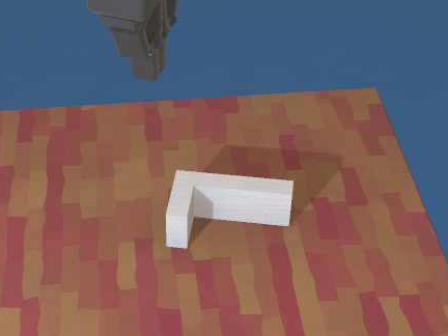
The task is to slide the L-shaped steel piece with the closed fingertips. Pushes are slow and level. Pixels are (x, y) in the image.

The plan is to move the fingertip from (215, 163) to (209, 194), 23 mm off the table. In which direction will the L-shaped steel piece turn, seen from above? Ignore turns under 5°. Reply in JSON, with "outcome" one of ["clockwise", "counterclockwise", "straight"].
{"outcome": "counterclockwise"}
